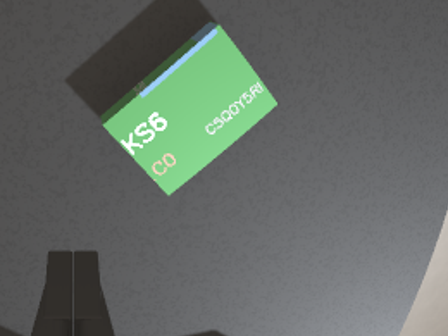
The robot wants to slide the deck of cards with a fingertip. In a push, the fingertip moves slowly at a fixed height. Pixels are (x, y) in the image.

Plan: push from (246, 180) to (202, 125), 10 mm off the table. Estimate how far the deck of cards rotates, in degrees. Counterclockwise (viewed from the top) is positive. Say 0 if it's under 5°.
0

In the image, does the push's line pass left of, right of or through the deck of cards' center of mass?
Through it

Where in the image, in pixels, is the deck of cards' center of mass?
(190, 110)

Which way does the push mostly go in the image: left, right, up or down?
up
